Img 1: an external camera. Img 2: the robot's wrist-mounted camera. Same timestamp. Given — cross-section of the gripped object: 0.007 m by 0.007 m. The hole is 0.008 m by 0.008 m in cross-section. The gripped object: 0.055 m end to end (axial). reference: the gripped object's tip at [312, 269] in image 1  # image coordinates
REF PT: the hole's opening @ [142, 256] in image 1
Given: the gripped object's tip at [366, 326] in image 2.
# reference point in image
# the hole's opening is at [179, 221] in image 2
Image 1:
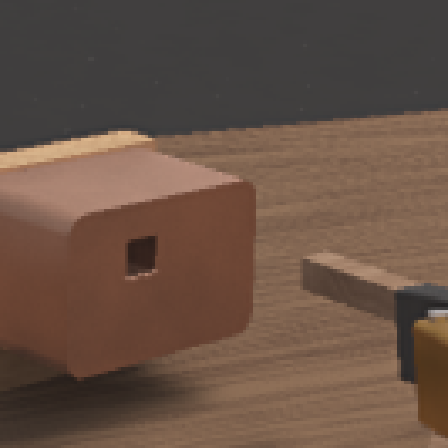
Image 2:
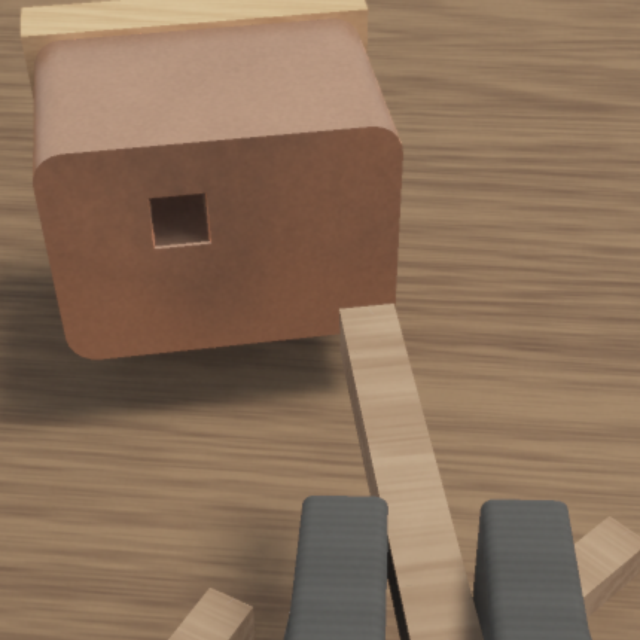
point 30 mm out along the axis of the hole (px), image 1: [242, 291]
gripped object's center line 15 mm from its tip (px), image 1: [362, 287]
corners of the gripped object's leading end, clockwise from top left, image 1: [300, 257], [325, 250], [324, 282], [300, 288]
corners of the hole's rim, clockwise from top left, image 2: [148, 199], [205, 194], [209, 242], [155, 247]
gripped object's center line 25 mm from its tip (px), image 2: [398, 460]
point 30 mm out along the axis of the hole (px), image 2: [198, 353]
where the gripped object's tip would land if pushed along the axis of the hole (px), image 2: [331, 207]
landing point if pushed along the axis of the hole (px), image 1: [220, 239]
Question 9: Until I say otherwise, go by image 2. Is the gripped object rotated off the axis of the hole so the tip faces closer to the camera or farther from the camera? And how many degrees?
0.4 degrees farther
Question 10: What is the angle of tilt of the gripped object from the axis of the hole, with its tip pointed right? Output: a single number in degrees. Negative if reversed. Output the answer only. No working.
2.0
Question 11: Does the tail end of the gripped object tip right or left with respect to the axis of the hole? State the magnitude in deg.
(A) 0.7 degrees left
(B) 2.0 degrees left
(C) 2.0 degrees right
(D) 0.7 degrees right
B
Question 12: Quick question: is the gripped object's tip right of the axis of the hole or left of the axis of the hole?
right
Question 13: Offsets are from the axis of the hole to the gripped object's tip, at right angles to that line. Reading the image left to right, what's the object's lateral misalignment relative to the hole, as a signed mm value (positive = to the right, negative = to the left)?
+22 mm
